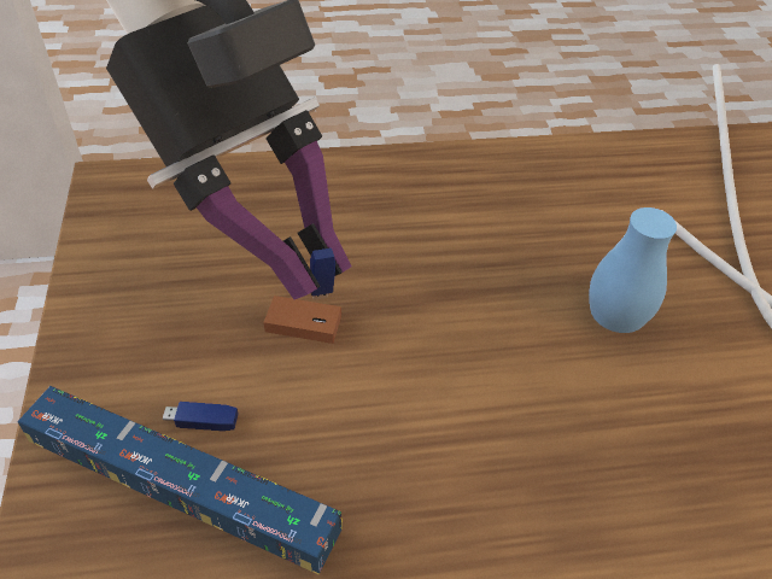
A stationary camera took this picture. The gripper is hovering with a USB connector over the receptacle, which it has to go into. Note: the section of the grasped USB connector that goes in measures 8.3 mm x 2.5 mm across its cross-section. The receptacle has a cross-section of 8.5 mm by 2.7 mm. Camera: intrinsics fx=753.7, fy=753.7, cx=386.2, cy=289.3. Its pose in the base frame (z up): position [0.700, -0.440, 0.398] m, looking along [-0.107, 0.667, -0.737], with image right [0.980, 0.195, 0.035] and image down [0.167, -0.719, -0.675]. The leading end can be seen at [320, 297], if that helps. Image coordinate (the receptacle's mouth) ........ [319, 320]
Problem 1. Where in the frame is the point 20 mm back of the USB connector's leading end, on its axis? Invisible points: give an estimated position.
[322, 275]
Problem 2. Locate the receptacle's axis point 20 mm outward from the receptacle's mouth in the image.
[318, 297]
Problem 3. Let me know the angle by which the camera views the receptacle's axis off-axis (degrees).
40°
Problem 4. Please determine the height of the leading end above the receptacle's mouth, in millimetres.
21 mm
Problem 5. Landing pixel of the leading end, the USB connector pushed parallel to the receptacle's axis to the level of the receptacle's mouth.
[321, 320]
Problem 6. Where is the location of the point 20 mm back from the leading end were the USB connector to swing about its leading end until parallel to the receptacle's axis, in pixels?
[319, 272]
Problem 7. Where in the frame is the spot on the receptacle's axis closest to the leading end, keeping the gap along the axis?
[318, 296]
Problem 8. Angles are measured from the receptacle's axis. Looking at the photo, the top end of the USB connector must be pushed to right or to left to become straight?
left
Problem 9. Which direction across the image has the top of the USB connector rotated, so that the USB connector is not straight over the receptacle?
Right
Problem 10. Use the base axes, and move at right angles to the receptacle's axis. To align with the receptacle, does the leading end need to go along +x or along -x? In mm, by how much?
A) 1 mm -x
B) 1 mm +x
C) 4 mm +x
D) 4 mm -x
A
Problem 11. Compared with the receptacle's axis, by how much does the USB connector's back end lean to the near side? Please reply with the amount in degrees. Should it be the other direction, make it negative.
5
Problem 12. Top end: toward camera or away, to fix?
away
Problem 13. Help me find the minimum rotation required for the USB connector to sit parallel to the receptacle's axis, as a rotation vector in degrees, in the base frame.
[-4, -5, 0]
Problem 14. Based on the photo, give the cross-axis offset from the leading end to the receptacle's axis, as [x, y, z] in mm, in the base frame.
[-1.4, 0.1, 0.0]
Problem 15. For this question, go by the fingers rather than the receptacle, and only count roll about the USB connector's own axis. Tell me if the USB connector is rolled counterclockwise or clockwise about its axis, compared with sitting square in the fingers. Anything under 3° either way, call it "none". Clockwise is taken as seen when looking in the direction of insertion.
Clockwise
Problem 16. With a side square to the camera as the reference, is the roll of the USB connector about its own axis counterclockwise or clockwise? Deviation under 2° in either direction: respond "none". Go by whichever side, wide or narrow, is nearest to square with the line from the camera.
Counterclockwise
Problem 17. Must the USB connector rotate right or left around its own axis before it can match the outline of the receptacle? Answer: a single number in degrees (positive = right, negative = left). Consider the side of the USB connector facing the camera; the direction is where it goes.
-28
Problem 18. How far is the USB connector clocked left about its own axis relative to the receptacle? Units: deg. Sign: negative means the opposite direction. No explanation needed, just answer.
-28
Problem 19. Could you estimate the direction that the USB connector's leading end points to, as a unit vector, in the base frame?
[-0.09, 0.06, -0.99]
